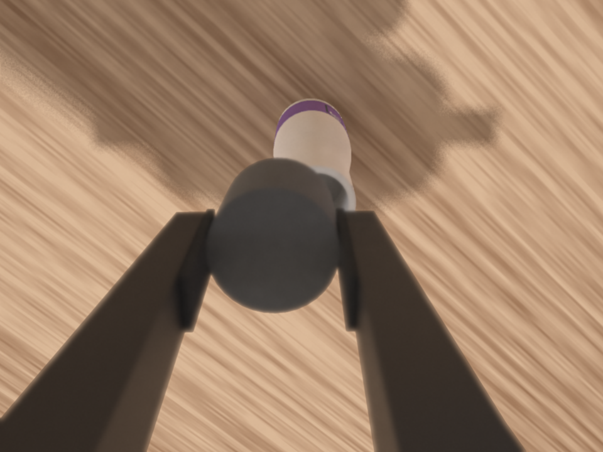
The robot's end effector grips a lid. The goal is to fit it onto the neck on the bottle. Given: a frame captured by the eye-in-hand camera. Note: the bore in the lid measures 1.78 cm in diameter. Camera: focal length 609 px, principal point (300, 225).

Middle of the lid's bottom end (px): (279, 210)
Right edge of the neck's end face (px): (355, 204)
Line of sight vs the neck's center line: 19 degrees
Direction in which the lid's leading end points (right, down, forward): [0.01, -0.30, 0.95]
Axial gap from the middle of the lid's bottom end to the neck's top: 11 mm
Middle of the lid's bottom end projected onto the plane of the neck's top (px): (280, 193)
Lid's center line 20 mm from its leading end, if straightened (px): (275, 254)
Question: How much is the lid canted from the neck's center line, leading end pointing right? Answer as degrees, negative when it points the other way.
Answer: 1
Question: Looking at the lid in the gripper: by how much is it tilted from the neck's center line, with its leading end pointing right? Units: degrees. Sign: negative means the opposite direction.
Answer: 1
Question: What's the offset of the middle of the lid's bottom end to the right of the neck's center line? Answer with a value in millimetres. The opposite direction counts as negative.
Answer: -7
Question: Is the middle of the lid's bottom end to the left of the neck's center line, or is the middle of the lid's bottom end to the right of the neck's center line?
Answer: Left
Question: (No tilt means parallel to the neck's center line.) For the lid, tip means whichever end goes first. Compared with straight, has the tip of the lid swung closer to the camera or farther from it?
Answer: farther
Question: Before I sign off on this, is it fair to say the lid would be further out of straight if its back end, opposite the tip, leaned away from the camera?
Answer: No
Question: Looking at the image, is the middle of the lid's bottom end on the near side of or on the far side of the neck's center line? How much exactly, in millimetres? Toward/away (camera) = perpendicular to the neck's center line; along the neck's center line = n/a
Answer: Near side, 2 mm
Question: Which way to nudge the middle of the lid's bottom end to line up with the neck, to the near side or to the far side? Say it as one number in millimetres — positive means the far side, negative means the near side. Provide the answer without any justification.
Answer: 2
